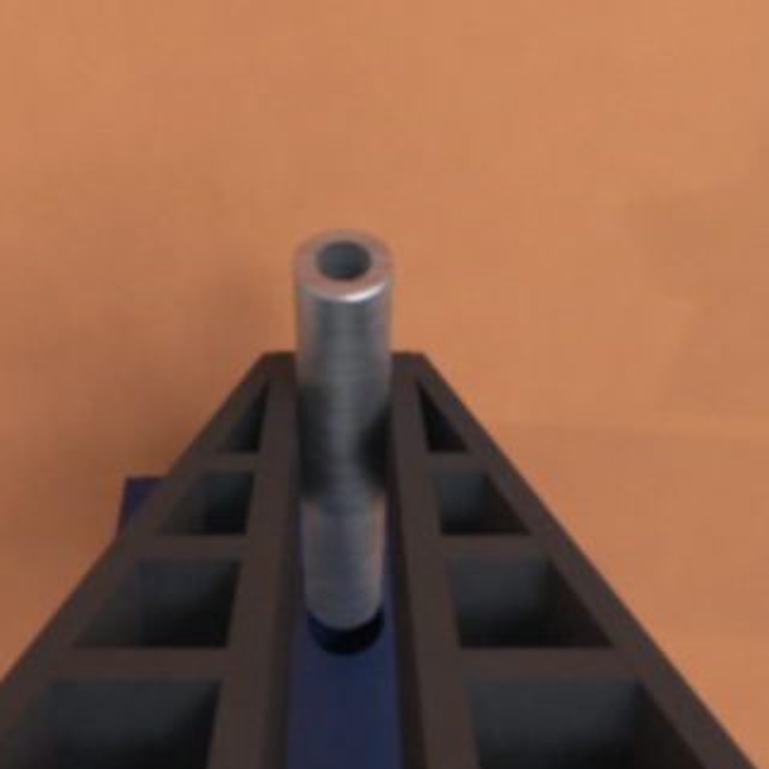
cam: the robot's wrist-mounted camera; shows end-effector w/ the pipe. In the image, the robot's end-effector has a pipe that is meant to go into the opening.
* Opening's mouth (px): (345, 619)
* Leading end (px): (343, 592)
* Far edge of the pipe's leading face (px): (339, 558)
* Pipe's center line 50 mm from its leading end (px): (343, 342)
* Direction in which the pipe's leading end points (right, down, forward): [0.00, 0.77, 0.64]
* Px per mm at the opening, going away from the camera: 6.7
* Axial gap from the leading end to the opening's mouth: 0.0066 m
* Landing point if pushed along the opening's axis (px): (346, 620)
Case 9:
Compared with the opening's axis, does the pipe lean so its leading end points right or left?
Left
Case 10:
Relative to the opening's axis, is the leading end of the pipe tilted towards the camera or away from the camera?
Away
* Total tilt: 5°
